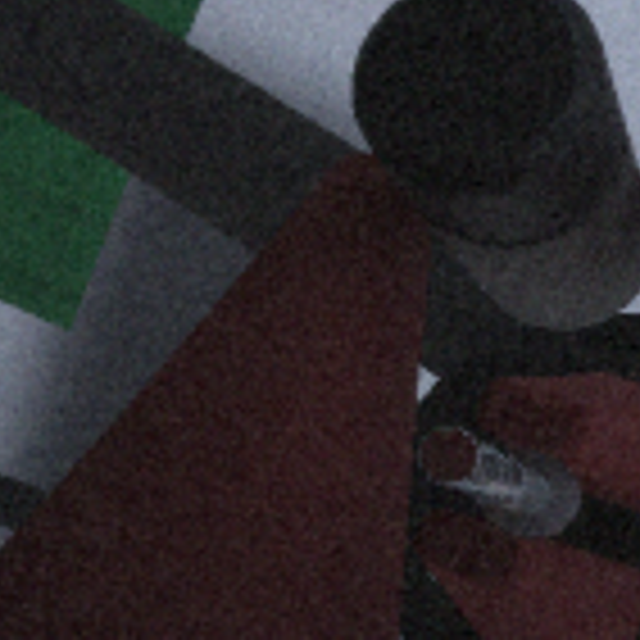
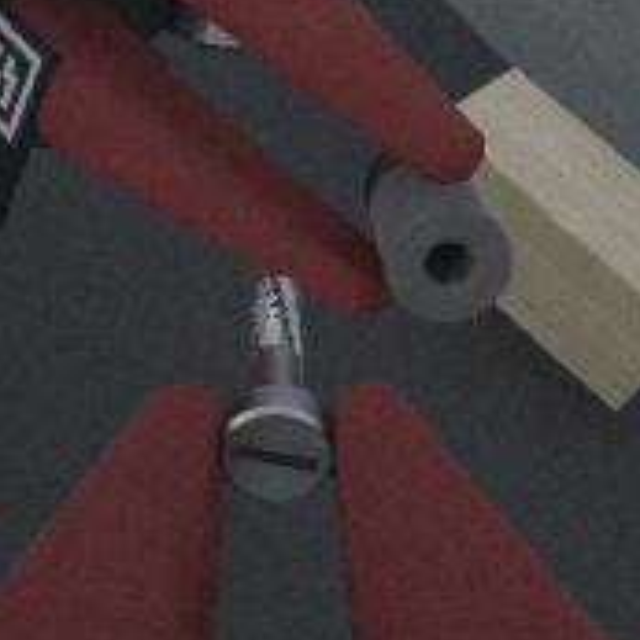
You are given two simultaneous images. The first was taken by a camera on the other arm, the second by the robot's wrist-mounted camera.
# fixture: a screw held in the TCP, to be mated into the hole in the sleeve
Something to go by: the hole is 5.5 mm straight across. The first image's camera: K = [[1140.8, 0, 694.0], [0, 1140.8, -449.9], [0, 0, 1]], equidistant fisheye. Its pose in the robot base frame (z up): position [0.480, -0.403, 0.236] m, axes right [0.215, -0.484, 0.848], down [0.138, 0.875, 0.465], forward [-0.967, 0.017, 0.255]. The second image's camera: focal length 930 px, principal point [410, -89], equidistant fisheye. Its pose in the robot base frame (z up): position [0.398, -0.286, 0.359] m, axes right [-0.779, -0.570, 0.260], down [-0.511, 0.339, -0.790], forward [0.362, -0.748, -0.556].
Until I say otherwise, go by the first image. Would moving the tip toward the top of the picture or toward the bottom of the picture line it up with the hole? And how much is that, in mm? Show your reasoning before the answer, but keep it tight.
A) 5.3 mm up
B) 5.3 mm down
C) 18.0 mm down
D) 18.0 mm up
Tip at [448, 455], hole at [565, 244]
Gap along the axis ≈ 1.4 mm
Pushed straight in, it lands at [443, 453]
Its miss has a component of 216.5 px toward the bottom of the picture
Scale that way ≈ 12.04 px/mm
Offset = 216.5 / 12.04 = 18.0 mm
=> D

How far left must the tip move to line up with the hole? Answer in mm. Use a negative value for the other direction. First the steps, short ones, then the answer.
Tip at [448, 455], hole at [565, 244]
Gap along the axis ≈ 1.4 mm
Pushed straight in, it lands at [443, 453]
Its miss has a component of 105.6 px left
Scale that way ≈ 13.05 px/mm
Offset = 105.6 / 13.05 = 8.1 mm
=> -8.1

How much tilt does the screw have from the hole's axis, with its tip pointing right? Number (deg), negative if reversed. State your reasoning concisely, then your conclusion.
Tip at [448, 455]
30 mm back along its center line: [526, 493]
If it were straight, that would be at [526, 493]
The difference has a component of 0.0 px right
At about 10.25 px/mm, that's 0.0 / 10.25 = 0.0 mm
Its tail end leans asin(0.0 / 30) = 0° that way
=> 0
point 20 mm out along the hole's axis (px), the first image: [600, 305]
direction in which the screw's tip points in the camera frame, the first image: [-0.07, -0.79, -0.61]
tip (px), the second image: [277, 293]
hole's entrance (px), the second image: [451, 267]
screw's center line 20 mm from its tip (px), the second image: [276, 379]
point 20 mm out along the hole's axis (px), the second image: [487, 345]
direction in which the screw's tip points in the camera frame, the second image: [-0.13, -0.01, 0.99]
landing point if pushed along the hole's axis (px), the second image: [277, 288]

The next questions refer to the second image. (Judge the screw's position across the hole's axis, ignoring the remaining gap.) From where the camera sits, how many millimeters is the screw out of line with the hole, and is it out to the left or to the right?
19.6 mm, to the left
